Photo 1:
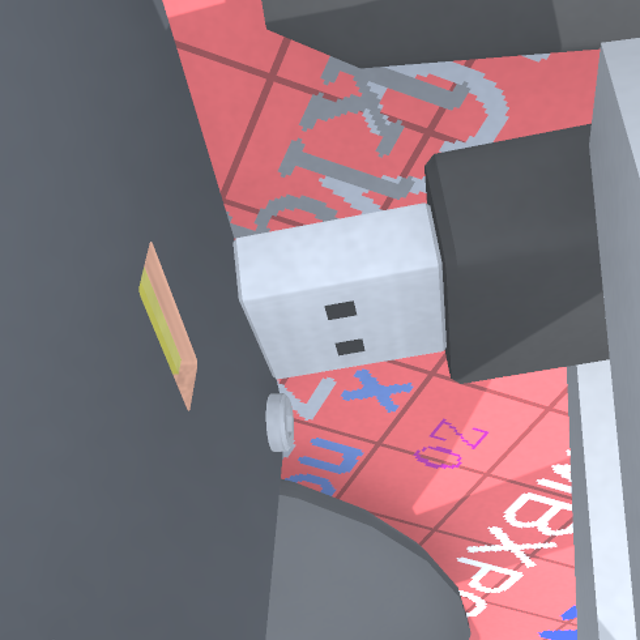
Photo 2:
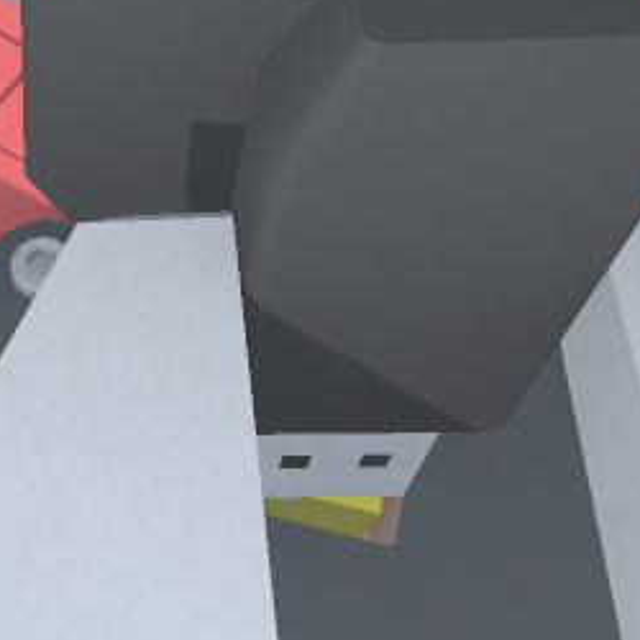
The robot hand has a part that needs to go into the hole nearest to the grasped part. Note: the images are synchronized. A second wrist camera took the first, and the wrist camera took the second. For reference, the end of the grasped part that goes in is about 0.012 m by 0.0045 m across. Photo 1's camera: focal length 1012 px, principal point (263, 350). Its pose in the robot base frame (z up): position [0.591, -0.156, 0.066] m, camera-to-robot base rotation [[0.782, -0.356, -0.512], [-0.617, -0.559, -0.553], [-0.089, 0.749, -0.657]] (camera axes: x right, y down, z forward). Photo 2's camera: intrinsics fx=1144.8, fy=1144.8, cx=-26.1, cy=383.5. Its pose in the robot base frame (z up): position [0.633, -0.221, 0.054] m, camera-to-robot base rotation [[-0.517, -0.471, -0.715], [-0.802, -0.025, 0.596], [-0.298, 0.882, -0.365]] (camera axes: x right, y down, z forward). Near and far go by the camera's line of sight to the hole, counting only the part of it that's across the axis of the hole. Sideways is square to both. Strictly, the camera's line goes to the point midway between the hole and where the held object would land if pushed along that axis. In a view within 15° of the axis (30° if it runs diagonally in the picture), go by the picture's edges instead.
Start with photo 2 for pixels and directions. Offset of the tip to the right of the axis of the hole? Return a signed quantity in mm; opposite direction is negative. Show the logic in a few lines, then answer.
Tip at (314, 470), hole at (317, 497)
Gap along the axis ≈ 6.1 mm
Pushed straight in, it lands at (301, 497)
Its miss has a component of 14.9 px left
Scale that way ≈ 13.48 px/mm
Offset = 14.9 / 13.48 = 1.1 mm
=> -1.1

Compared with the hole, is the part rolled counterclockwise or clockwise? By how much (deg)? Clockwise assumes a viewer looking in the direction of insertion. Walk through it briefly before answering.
Across its tip, its midline runs from (231, 471) to (398, 470)
Matched to the hole, that would run from (232, 450) to (399, 491)
So it's rolled about 17° counterclockwise
=> 17° counterclockwise

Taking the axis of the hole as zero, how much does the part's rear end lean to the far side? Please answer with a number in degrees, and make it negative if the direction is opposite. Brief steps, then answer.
Tip at (314, 470)
30 mm back along its center line: (425, 197)
If it were straight, that would be at (416, 262)
The difference has a component of 66.7 px to the far side
At about 17.18 px/mm, that's 66.7 / 17.18 = 3.9 mm
Its rear end leans asin(3.9 / 30) = 7° that way, so its tip points to the near side
=> 7
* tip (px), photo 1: (254, 313)
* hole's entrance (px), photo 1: (170, 329)
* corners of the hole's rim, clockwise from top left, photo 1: (150, 238), (198, 362), (189, 413), (138, 291)
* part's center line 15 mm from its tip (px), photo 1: (486, 272)
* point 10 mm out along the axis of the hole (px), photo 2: (342, 451)
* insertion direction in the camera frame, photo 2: [0.10, 0.41, 0.91]
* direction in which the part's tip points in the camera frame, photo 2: [0.06, 0.52, 0.85]
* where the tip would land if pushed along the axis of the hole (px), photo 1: (165, 320)

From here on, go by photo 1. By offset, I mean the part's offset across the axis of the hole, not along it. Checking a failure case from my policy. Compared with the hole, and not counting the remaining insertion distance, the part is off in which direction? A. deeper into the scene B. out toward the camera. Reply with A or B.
B

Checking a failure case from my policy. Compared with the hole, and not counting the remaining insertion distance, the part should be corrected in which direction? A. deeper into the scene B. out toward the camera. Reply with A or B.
A
